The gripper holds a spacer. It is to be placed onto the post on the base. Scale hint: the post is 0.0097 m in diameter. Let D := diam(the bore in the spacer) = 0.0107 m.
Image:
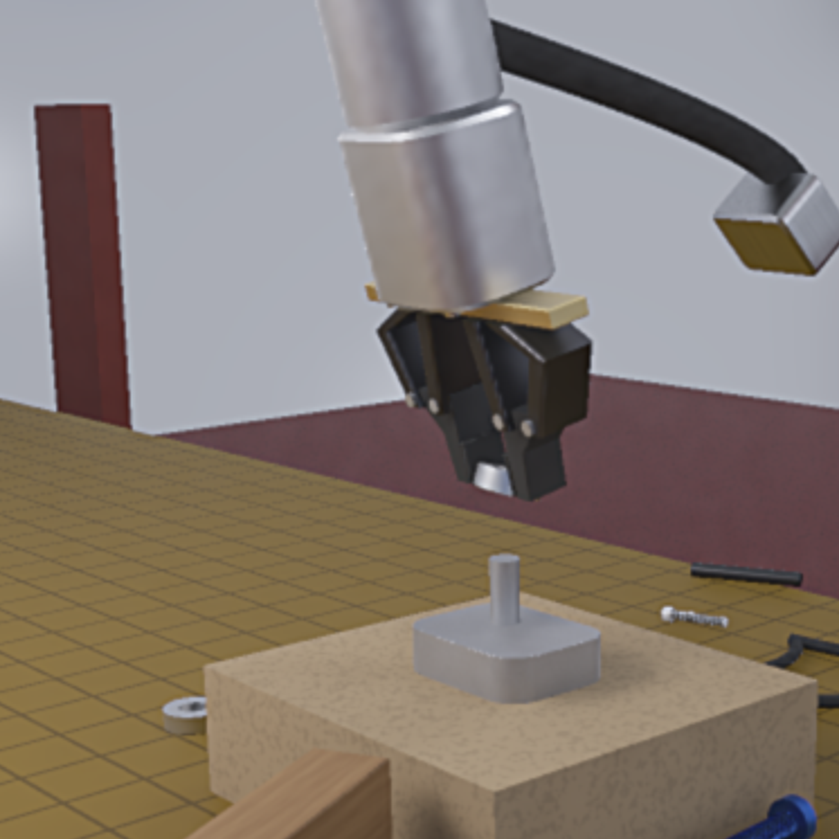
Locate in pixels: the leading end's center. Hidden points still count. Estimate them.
(507, 492)

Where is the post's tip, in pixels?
(504, 558)

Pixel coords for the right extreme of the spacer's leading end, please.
(540, 500)

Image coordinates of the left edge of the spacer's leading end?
(473, 483)

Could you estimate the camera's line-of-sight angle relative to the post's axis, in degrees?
76 degrees

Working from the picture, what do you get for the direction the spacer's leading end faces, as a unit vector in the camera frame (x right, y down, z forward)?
[-0.24, 0.97, 0.10]

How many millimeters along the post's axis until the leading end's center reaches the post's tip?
22 mm

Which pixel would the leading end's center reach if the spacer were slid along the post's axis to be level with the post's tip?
(507, 558)

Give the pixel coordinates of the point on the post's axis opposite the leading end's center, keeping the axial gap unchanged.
(503, 491)

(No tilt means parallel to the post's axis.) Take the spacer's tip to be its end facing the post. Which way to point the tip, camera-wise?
Away from the camera.

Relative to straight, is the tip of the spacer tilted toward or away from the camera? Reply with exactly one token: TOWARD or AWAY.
TOWARD

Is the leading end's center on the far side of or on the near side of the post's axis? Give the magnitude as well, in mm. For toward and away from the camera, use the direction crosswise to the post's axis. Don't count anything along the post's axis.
Hard to tell from this view: somewhere between 3 mm to the near side and 10 mm to the far side. A closer look or another angle would help.

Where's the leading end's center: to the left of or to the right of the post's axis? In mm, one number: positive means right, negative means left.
1

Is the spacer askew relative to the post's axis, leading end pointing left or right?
left

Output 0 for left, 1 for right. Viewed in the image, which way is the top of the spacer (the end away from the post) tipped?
1
